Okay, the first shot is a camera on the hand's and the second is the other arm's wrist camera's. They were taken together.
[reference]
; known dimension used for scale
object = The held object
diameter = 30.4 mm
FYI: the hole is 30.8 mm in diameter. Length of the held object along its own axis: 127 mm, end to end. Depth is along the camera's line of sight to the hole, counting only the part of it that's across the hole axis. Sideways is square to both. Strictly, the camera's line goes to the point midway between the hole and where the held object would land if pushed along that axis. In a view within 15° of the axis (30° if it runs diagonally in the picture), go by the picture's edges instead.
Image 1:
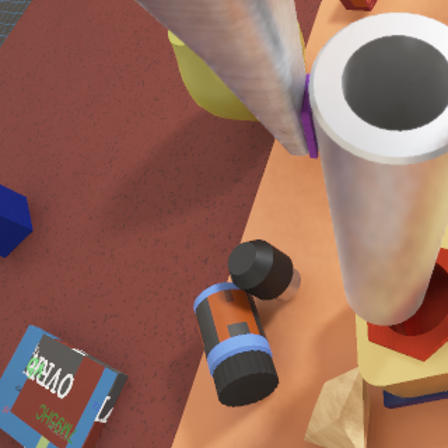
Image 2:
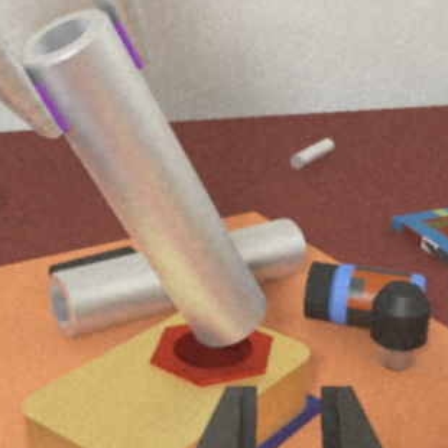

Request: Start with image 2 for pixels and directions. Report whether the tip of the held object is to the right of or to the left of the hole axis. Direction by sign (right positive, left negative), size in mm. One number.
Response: 6
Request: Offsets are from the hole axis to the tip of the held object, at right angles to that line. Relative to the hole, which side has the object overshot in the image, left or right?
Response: Right
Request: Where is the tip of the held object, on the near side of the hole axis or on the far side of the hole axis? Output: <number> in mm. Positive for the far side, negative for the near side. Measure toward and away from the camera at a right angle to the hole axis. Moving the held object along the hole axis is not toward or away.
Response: 4
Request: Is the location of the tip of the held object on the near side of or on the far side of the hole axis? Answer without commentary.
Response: far side
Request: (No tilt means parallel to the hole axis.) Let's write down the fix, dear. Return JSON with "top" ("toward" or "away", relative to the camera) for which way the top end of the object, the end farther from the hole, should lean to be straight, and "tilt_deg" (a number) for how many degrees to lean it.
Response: {"top": "away", "tilt_deg": 16.2}
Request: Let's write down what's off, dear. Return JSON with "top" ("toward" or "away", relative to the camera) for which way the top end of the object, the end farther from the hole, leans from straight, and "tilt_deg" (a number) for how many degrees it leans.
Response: {"top": "toward", "tilt_deg": 16.2}
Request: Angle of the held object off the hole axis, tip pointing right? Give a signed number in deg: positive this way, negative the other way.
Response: 24.2
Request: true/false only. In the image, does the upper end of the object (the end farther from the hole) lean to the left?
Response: true
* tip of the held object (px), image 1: [384, 285]
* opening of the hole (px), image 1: [415, 296]
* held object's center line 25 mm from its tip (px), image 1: [386, 265]
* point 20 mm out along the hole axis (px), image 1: [392, 278]
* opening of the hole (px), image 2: [213, 347]
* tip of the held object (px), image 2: [229, 315]
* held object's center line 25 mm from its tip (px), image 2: [202, 271]
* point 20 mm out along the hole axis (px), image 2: [213, 301]
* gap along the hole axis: 12 mm
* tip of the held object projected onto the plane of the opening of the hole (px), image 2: [229, 342]
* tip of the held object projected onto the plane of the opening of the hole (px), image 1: [398, 295]
